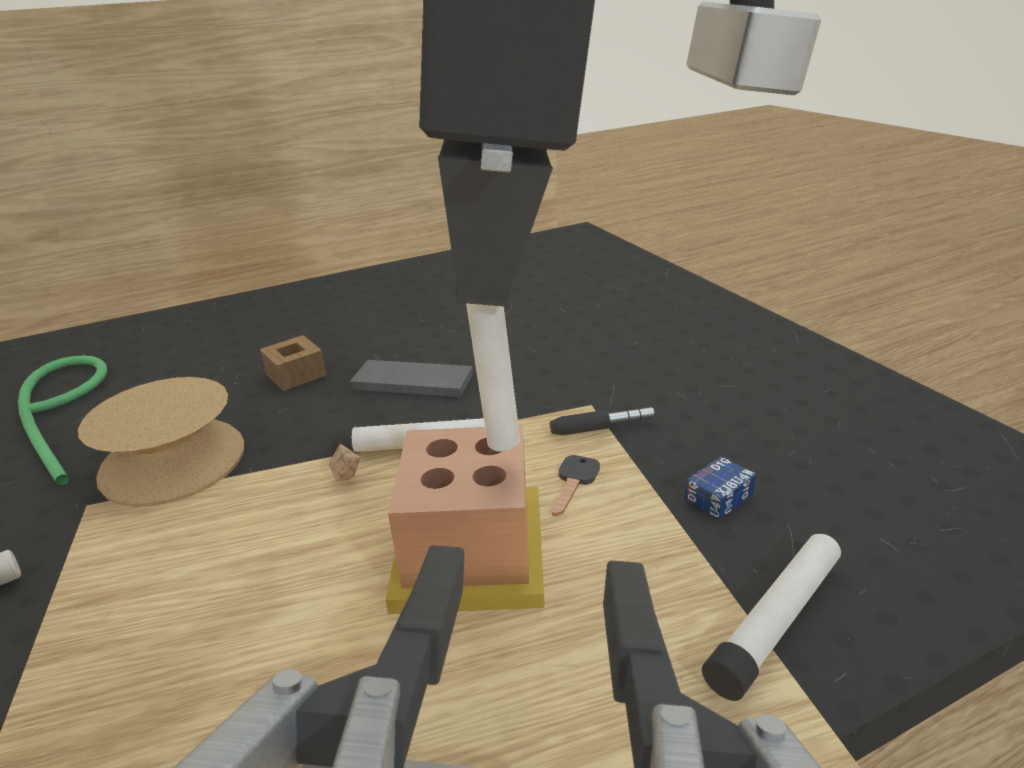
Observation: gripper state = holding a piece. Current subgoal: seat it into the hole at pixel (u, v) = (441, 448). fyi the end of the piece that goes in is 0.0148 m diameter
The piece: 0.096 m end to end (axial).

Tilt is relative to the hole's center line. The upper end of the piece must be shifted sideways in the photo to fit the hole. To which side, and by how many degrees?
Right, 3°
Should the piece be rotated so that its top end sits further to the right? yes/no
yes
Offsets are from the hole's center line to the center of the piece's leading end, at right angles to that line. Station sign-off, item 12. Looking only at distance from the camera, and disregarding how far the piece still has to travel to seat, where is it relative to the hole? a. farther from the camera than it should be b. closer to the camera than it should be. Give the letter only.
b
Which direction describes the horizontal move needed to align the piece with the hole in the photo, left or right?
Left
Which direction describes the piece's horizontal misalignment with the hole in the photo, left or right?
Right
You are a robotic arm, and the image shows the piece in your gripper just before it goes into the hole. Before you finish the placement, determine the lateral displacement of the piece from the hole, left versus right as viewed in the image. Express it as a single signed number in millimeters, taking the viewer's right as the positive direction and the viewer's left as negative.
+28.9 mm
